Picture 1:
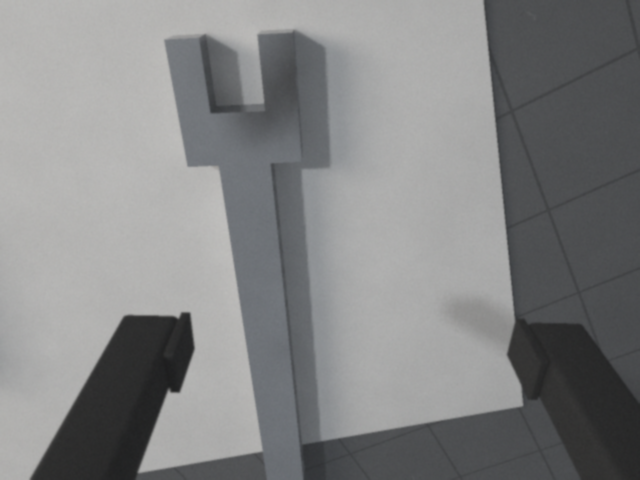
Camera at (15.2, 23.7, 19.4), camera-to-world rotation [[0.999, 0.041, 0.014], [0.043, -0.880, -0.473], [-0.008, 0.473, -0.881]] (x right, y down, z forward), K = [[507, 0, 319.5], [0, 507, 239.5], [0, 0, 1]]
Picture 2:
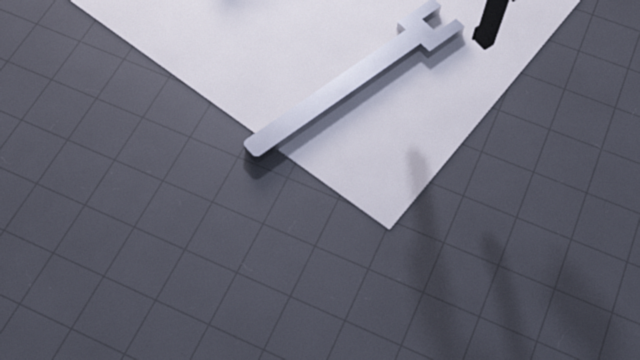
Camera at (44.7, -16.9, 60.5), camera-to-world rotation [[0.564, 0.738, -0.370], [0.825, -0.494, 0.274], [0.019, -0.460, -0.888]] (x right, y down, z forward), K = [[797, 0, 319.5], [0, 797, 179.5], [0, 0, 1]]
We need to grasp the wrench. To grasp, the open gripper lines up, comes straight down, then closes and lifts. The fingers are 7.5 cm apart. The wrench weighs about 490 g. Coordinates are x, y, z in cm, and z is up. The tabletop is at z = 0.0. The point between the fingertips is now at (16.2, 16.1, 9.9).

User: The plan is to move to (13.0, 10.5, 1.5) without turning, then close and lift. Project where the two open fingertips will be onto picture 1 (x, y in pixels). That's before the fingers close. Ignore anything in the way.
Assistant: (173, 308) and (345, 312)

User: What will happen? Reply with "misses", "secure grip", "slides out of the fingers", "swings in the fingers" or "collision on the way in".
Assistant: misses
